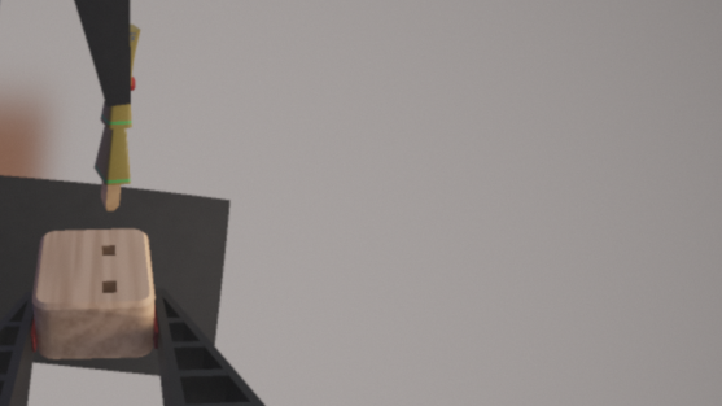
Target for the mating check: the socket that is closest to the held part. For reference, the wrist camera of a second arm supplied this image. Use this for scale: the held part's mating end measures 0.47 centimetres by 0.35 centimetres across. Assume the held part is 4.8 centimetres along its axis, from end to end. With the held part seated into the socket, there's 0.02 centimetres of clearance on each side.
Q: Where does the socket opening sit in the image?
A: (108, 250)

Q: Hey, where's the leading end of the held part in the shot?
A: (109, 208)

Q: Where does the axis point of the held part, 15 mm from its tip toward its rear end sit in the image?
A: (113, 155)

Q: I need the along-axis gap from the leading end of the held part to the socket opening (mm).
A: 16.4 mm

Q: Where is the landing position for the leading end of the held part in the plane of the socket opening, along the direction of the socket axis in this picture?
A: (110, 260)

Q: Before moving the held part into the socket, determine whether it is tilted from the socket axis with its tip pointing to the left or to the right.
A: left

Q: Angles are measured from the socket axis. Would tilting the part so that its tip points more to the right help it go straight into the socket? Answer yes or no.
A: yes

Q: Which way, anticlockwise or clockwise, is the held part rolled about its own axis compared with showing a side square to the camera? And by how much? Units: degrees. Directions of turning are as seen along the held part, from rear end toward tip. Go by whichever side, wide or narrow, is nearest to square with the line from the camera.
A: Unclear from this view: somewhere between 14.0 degrees anticlockwise and 47.0 degrees anticlockwise. I'd look again from closer, or from another side.

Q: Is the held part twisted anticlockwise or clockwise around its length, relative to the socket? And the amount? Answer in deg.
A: Hard to tell from this view: probably between 6.0 degrees anticlockwise and 39.0 degrees anticlockwise. A closer look or another angle would help.

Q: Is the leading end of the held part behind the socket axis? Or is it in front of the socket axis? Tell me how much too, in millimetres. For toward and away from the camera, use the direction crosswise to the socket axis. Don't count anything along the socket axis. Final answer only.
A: in front, 4.9 mm

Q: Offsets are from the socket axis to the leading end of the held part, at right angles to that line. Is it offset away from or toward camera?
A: Toward

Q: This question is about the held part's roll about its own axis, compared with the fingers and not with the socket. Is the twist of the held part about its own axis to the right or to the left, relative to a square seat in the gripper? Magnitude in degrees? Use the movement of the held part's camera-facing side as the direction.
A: Unclear from this view: probably between 9.0 degrees right and 42.0 degrees right. A closer look or another angle would help.

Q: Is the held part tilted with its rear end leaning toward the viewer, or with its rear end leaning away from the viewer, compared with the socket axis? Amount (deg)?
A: toward, 0.1 degrees
